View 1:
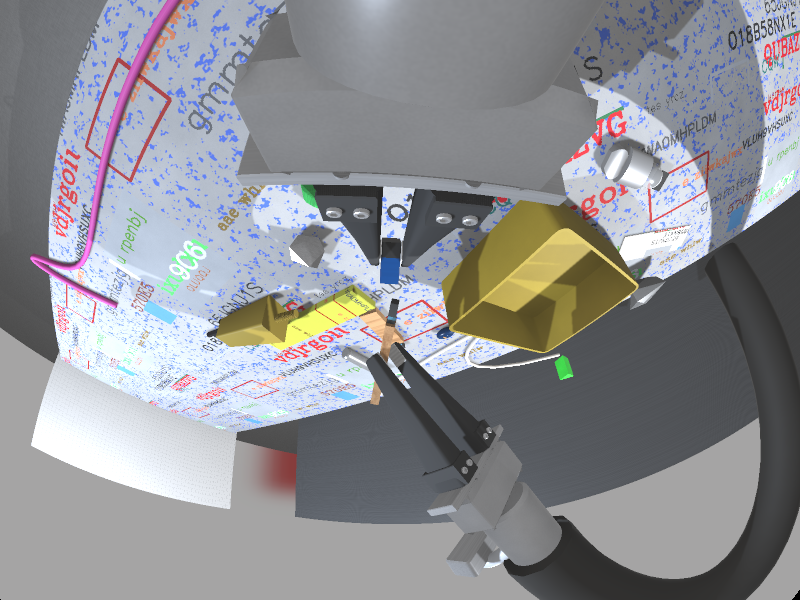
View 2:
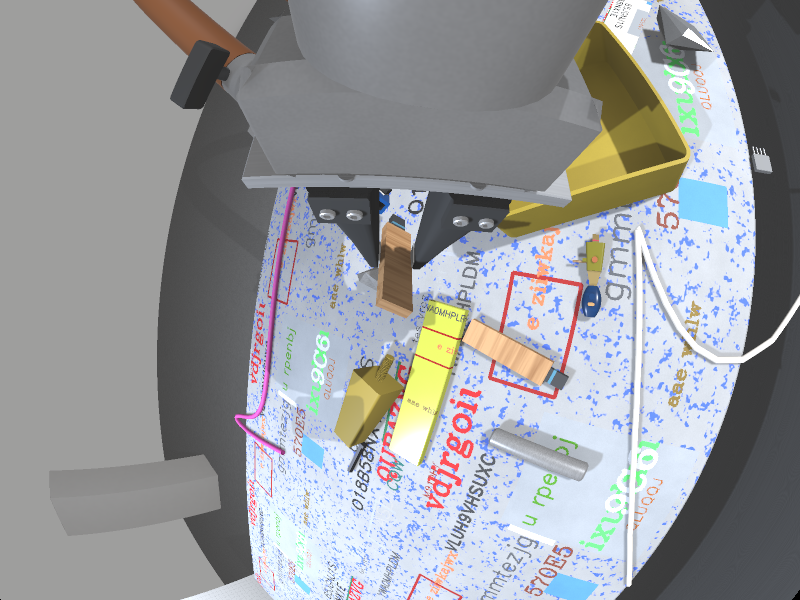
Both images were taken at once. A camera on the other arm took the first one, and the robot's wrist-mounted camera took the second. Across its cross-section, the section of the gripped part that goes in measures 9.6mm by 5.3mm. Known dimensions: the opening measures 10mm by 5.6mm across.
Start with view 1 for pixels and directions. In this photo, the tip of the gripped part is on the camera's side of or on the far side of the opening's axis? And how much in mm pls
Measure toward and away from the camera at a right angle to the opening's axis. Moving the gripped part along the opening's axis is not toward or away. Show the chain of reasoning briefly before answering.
View 1: tip at [395, 301], opening at [388, 280]
View 2: tip at [396, 219], opening at [377, 204]
Let g be the gap along the axis, d the offset away from view 1's camera, and s the offset to the right in view 1
s ≈ 4.8 mm
In view 1 it looks 13.5 mm out along the axis: 0.96 g - 0.29 d = 13.5
In view 2 it looks 13.2 mm across the axis (right is positive): 0.83 d + 0.56 s = 13.2
Solving: g = 17.9 mm, d = 12.7 mm
=> 12.7 mm to the far side
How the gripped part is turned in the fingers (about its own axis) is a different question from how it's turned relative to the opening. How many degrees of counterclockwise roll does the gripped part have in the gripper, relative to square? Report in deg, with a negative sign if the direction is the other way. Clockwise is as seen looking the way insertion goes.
-29
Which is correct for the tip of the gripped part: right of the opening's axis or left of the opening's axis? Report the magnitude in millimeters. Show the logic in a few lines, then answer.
Tip at [395, 301], opening at [388, 280]
Gap along the axis ≈ 17.9 mm
Pushed straight in, it lands at [397, 274]
Its miss has a component of 7.9 px right
Scale that way ≈ 1.64 px/mm
Offset = 7.9 / 1.64 = 4.8 mm
=> 4.8 mm right
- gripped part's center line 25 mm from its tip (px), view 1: [388, 335]
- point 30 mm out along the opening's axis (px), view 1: [386, 326]
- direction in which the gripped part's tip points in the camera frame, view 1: [0.19, -0.93, -0.32]
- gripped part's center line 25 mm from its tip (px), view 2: [396, 241]
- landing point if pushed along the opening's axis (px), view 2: [395, 208]
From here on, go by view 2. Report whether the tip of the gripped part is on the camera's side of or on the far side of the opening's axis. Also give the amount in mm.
4.0 mm to the far side
